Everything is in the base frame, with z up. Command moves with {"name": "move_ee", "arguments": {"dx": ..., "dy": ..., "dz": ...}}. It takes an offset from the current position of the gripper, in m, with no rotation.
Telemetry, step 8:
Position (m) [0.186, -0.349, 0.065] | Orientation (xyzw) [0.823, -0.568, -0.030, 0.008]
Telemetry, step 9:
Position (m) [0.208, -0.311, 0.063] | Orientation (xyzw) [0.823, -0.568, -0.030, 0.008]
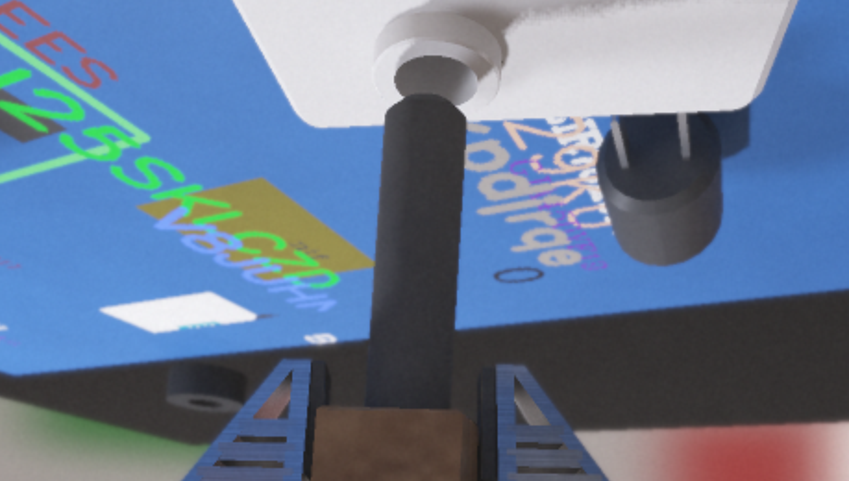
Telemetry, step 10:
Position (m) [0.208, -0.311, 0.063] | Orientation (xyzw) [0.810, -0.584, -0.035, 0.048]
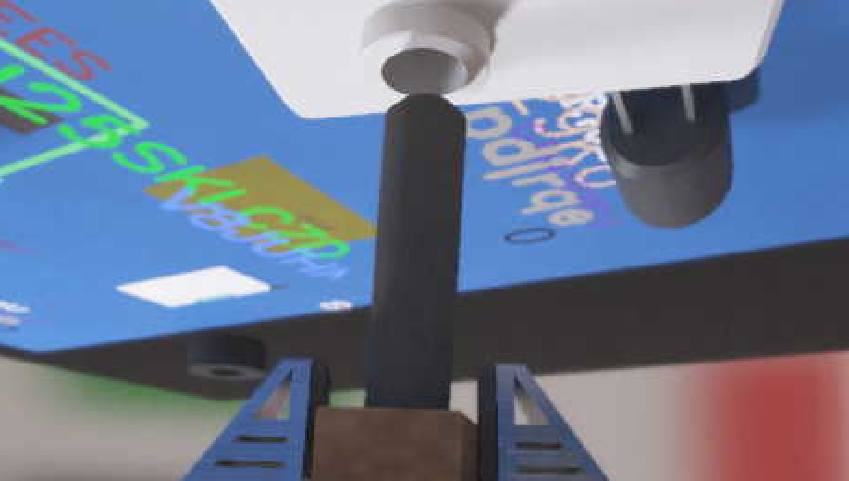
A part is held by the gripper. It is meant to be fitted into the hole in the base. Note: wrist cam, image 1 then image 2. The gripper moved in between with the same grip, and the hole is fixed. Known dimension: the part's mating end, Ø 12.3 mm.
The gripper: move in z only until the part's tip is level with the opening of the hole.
{"name": "move_ee", "arguments": {"dx": 0.000, "dy": 0.000, "dz": -0.004}}
